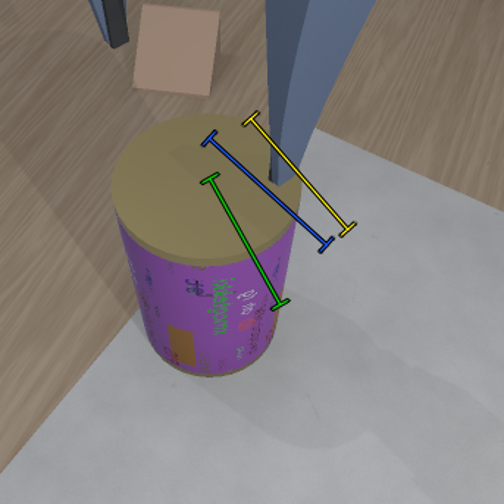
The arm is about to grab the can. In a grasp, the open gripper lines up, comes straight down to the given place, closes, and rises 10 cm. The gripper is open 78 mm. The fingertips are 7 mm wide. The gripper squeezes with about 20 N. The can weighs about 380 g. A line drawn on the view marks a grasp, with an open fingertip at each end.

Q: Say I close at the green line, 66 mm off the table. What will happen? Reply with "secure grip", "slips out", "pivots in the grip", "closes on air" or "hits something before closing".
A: secure grip
